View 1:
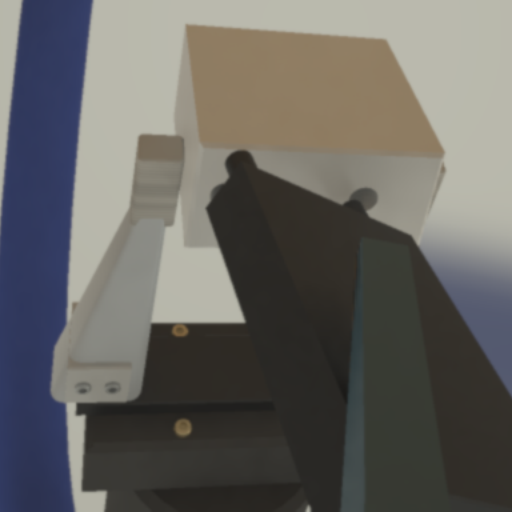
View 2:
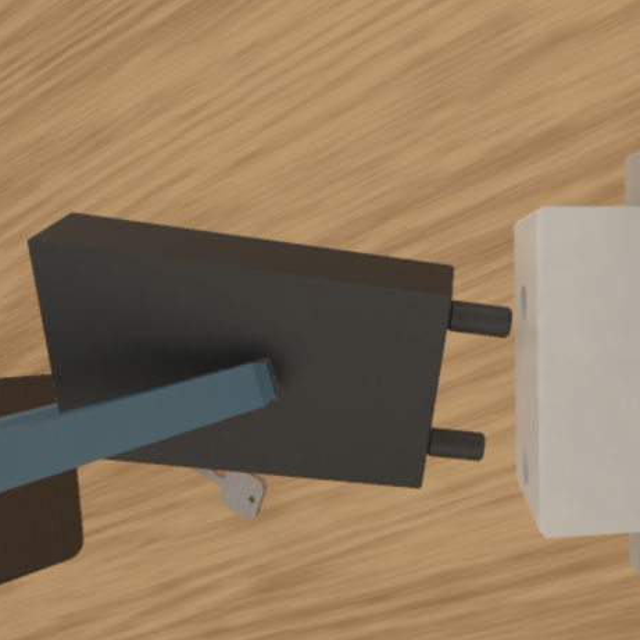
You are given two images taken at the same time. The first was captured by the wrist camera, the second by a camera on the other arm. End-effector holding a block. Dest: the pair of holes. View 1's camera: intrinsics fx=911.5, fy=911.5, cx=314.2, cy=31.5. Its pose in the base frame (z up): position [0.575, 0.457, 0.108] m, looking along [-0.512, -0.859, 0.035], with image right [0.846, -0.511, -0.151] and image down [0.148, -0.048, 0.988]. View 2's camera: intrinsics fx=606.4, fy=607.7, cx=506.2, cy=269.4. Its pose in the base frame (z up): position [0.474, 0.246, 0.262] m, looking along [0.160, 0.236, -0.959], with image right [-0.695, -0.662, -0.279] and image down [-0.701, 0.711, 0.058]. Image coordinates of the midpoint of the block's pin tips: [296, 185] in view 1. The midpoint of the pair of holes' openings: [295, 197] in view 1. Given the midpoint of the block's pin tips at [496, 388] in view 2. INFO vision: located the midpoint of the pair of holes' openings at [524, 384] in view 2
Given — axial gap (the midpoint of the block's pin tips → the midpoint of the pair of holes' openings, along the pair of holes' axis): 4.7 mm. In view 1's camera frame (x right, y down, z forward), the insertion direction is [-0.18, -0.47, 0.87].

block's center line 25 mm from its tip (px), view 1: [336, 266]
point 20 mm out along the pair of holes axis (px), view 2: [418, 388]
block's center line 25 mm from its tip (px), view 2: [369, 374]
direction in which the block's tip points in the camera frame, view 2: [0.98, 0.14, 0.12]
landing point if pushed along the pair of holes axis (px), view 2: [519, 387]
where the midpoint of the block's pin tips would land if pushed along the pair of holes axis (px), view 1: [292, 172]
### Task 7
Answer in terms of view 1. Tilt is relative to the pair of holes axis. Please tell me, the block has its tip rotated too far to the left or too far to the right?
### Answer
Too far to the left.
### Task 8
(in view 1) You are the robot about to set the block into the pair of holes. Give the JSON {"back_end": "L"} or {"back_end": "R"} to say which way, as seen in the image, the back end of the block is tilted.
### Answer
{"back_end": "R"}
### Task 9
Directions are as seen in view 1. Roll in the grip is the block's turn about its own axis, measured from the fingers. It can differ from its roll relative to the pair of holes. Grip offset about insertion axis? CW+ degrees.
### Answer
+27.9°
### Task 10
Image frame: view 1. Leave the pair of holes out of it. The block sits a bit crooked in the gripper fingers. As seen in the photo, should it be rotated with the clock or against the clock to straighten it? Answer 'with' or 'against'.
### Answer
against
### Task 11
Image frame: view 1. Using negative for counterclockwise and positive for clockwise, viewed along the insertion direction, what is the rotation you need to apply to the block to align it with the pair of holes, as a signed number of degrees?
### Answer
-27.9°
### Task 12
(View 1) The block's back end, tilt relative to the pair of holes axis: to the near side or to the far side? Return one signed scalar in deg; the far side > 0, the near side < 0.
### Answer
2.9
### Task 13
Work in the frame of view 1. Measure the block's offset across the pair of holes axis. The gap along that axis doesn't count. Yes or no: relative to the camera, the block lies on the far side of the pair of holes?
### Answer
No
